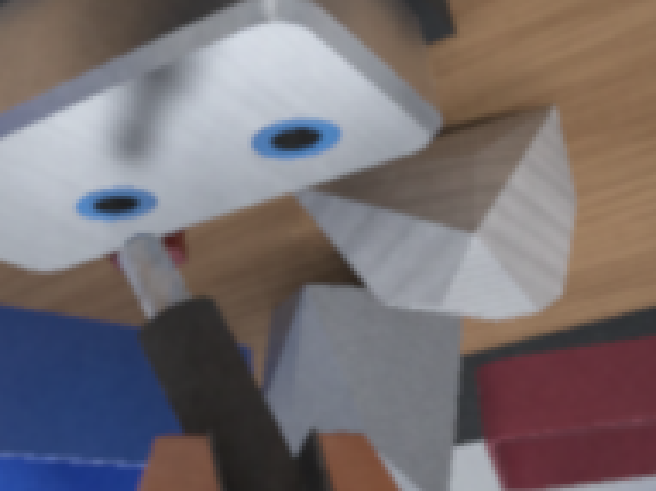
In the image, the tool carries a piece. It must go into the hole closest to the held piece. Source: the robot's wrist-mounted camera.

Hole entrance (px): (116, 204)
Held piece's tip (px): (136, 242)
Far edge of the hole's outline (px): (117, 213)
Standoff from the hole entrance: 5.7 mm
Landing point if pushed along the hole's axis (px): (132, 198)
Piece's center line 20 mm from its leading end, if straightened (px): (150, 409)
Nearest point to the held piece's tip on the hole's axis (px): (120, 248)
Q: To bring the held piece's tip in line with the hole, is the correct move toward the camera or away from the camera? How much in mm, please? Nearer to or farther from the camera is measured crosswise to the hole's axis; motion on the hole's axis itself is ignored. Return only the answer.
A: 1.4 mm away
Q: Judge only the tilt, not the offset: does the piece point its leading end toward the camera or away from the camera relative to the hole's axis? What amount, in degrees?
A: 7 degrees away
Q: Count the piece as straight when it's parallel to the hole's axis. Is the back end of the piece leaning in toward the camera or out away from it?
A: toward
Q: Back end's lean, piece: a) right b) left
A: a
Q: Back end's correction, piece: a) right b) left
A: b
